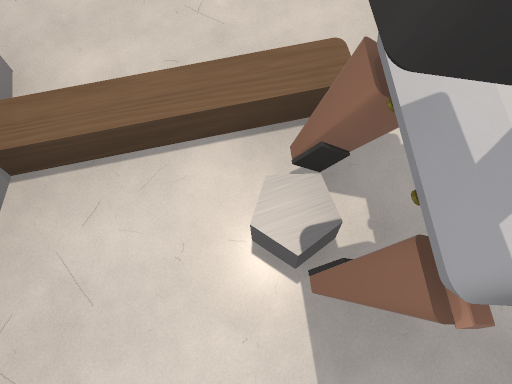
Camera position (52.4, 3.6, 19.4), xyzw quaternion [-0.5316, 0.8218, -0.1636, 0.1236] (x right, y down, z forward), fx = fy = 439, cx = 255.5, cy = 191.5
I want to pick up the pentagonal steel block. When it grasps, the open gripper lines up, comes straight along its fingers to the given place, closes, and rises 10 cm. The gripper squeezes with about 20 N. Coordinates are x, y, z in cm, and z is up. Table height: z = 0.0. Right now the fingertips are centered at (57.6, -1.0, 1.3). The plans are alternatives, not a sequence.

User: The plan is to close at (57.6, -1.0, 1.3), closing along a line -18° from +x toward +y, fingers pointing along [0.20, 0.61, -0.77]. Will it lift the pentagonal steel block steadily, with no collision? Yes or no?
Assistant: Yes

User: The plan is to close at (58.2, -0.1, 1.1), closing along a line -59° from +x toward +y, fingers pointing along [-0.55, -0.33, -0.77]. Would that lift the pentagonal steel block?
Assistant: Yes.

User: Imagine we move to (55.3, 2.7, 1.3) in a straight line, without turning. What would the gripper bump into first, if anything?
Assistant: The pentagonal steel block

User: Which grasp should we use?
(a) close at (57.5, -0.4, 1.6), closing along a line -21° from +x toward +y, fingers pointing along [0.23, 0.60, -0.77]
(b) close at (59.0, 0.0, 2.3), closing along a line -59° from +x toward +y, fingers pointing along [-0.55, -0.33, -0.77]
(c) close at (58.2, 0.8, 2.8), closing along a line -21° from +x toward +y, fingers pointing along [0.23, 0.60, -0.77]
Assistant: (a)

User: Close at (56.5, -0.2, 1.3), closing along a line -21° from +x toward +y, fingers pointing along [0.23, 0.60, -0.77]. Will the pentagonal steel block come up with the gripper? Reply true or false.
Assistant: false

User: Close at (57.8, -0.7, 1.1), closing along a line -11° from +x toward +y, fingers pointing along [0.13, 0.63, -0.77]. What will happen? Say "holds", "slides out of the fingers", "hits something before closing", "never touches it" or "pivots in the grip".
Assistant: holds

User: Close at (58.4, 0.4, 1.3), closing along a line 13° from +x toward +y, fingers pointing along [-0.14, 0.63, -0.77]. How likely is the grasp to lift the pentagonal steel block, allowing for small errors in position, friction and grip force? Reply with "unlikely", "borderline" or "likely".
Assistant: likely

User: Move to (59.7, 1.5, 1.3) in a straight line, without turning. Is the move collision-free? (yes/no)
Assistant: no

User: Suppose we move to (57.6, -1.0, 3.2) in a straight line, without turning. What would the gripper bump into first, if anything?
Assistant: Nothing

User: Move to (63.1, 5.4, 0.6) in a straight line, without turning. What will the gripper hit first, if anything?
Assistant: The pentagonal steel block
